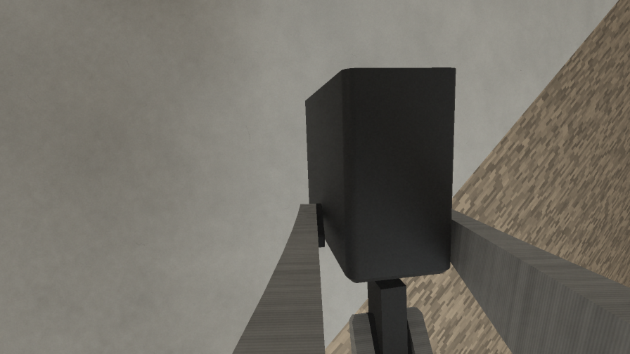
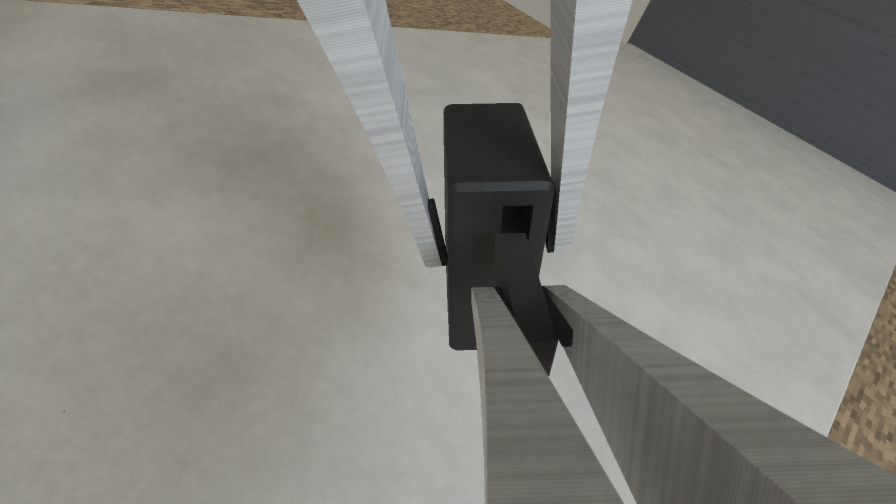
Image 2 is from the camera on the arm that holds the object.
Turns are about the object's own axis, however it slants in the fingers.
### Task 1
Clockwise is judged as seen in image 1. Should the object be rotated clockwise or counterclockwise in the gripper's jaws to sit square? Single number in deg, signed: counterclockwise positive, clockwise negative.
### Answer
0

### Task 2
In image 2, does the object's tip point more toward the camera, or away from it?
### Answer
Away
